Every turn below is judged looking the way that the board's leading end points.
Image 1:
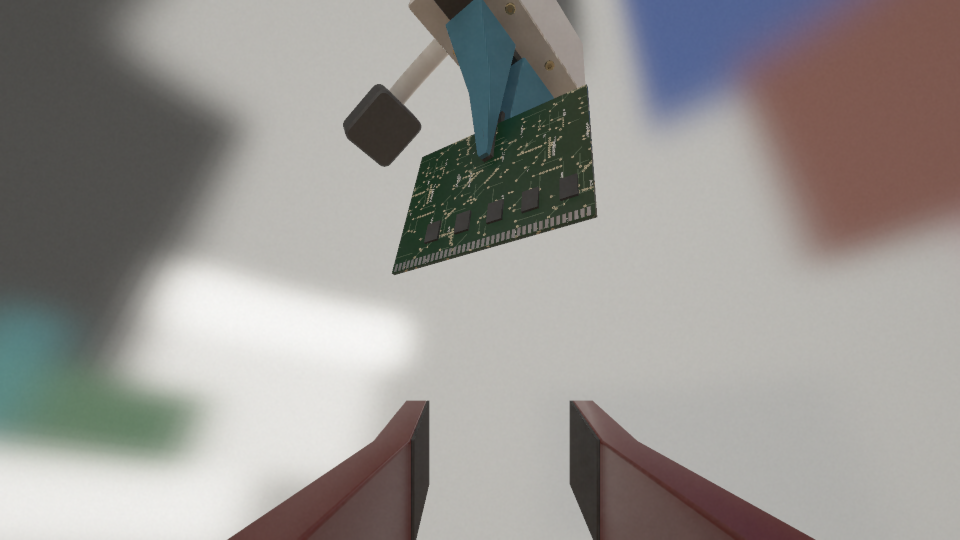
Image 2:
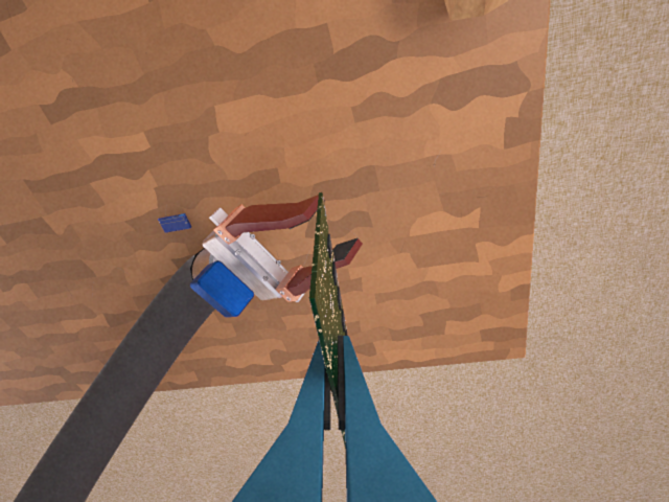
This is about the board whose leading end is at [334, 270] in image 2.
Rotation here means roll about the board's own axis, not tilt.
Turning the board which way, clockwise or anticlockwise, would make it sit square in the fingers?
Clockwise
